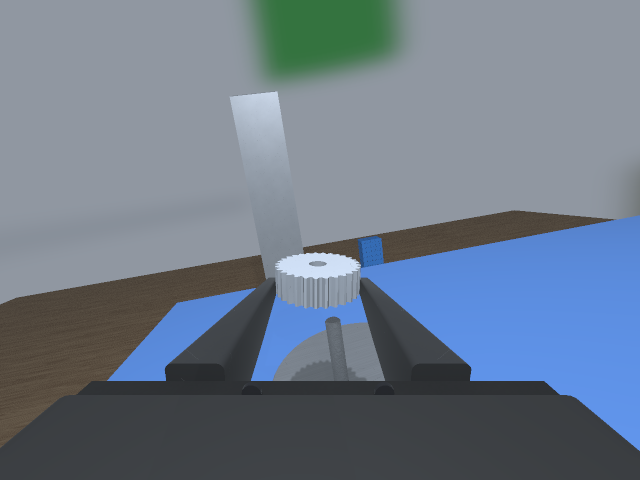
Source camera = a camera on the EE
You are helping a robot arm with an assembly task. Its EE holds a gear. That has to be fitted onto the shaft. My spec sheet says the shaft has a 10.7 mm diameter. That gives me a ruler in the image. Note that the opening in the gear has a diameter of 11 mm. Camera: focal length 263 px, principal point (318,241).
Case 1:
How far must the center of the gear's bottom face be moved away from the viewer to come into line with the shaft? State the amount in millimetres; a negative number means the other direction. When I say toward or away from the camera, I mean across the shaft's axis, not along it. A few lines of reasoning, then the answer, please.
Lower end at (317,289), shaft at (332,319)
Gap along the axis ≈ 28.1 mm
Pushed straight on, it lands at (324,329)
Its miss has a component of 8.1 px toward the viewer
Scale that way ≈ 0.78 px/mm
Offset = 8.1 / 0.78 = 10.4 mm
Answer: 10.4
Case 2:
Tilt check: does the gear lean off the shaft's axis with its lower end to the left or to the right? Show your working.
Lower end at (317,289)
10 mm back along its center line: (317,274)
If it were straight, that would be at (315,274)
The difference has a component of 2.3 px to the right
At about 1.6 px/mm, that's 2.3 / 1.6 = 1.4 mm
Its back end leans asin(1.4 / 10) = 8° that way, so its lower end points to the left
Answer: Left
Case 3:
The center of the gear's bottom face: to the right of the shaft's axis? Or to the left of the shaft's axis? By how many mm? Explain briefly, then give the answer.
Lower end at (317,289), shaft at (332,319)
Gap along the axis ≈ 28.1 mm
Pushed straight on, it lands at (324,329)
Its miss has a component of 9.7 px to the left
Scale that way ≈ 1.48 px/mm
Offset = 9.7 / 1.48 = 6.6 mm
Answer: Left, 6.6 mm
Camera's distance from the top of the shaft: 19.1 cm
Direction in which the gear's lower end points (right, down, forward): [0.00, 0.98, 0.22]
